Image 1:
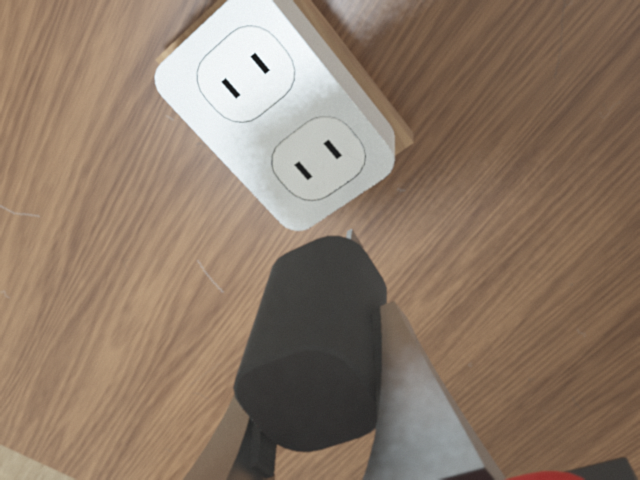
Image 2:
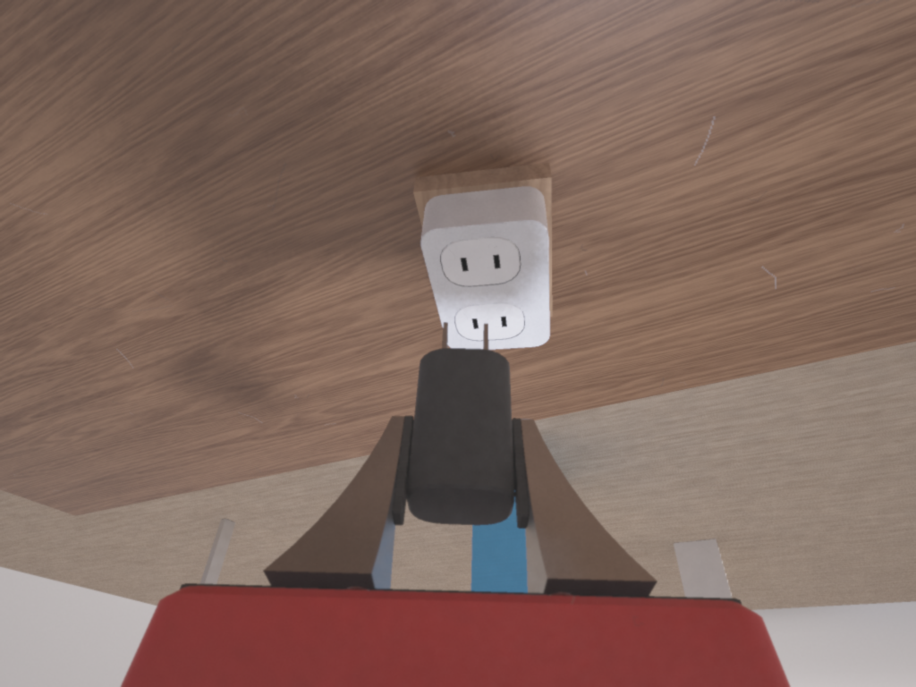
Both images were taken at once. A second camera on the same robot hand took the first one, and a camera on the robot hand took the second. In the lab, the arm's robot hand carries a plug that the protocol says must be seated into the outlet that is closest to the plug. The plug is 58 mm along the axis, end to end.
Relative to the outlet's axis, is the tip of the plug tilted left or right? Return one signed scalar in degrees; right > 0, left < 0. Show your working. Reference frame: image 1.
Tip at (335, 247)
50 mm back along its center line: (312, 374)
If it were straight, that would be at (314, 375)
The difference has a component of 1.7 px left
At about 4.87 px/mm, that's 1.7 / 4.87 = 0.3 mm
Its back end leans asin(0.3 / 50) = 0° that way
Answer: 0
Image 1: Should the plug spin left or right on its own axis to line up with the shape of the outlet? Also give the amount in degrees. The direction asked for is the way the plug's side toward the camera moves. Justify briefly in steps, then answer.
Across its tip, its midline runs from (313, 256) to (357, 237)
Matched to the outlet, that would run from (315, 259) to (355, 234)
So it's rolled about 9° right
Answer: 9° left
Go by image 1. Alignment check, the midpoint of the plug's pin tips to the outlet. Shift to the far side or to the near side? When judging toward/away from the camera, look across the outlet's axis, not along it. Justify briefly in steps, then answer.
Image 1: tip at (335, 247), outlet at (317, 160)
Image 2: tip at (465, 328), outlet at (480, 263)
Let g be the gap along the axis, d the offset away from image 1's camera, and s the offset to the right in image 1
s ≈ 10.7 mm
In image 1 it looks 21.6 mm out along the axis: 0.42 g + 0.91 d - 0.06 s = 21.6
In image 2 it looks 20.6 mm out along the axis: 0.67 g - 0.54 d - 0.51 s = 20.6
Solving: g = 42.7 mm, d = 4.7 mm
Answer: near side
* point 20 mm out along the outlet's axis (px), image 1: (310, 187)
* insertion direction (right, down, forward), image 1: [0.11, -0.52, 0.85]
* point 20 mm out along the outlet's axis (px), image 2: (480, 300)
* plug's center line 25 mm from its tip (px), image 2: (463, 394)
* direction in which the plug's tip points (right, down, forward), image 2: [0.03, -0.78, 0.62]
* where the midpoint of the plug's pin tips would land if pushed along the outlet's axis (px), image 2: (468, 241)
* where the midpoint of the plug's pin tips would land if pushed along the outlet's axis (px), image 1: (346, 180)
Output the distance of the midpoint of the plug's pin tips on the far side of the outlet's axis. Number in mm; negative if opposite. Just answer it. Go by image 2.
-10.8
